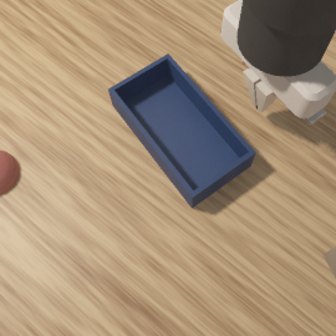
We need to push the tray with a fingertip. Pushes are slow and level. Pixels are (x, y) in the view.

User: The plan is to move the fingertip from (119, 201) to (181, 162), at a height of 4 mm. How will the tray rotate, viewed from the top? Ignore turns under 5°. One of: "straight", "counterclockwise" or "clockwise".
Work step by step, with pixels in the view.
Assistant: In the view, it goes mostly right.
The center of mass is at (179, 130).
The push's line passes below the center of mass.
Pushing right, below the center of mass, turns it counterclockwise.
Answer: counterclockwise
